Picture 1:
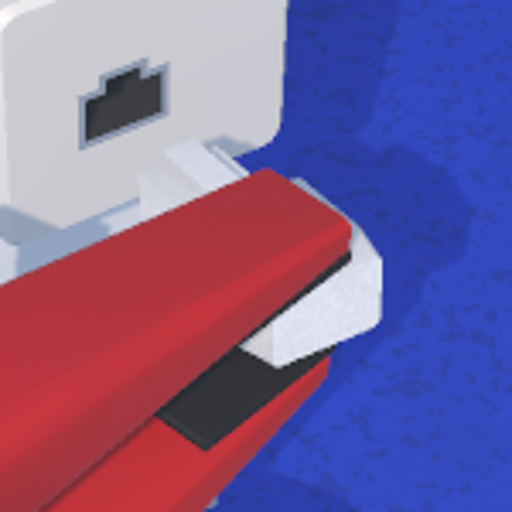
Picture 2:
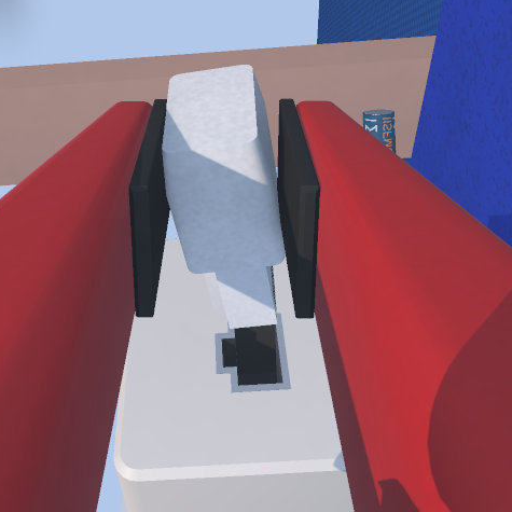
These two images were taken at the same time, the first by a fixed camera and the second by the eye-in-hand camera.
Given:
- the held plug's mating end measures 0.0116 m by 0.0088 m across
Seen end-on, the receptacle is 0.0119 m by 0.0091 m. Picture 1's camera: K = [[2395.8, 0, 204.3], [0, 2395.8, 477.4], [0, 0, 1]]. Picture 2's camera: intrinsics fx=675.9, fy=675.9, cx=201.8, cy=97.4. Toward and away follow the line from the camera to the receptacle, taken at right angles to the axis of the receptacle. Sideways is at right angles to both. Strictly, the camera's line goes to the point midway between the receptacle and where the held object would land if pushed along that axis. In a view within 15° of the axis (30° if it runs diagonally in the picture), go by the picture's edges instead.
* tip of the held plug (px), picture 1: [176, 179]
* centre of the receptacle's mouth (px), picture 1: [123, 106]
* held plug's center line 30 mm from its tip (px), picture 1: [309, 296]
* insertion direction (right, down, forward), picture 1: [-0.54, -0.63, 0.56]
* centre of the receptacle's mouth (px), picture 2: [257, 350]
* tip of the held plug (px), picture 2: [252, 293]
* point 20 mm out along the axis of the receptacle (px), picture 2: [253, 265]
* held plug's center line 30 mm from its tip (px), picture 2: [215, 130]
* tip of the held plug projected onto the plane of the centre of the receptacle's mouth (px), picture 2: [255, 363]
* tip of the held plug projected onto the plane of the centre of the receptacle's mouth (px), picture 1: [109, 109]

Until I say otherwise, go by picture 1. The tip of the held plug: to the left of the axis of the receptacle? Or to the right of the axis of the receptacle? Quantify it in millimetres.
left, 1.6 mm

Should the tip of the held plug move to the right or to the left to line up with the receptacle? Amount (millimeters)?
right, 1.6 mm

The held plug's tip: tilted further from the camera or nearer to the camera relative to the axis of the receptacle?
further

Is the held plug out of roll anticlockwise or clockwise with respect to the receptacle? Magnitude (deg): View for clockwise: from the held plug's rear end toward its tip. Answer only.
clockwise, 2°

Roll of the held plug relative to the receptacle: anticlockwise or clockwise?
clockwise

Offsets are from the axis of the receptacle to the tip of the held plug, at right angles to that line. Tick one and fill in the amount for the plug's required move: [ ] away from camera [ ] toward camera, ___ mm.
Away from camera, 1.5 mm

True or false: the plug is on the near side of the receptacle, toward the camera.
True

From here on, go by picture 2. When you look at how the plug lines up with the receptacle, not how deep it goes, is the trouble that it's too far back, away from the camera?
No

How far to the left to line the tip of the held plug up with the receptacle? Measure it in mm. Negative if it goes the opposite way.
-0.3

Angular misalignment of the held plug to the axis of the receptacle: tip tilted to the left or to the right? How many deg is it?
right, 6°

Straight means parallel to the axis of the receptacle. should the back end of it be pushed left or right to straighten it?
right
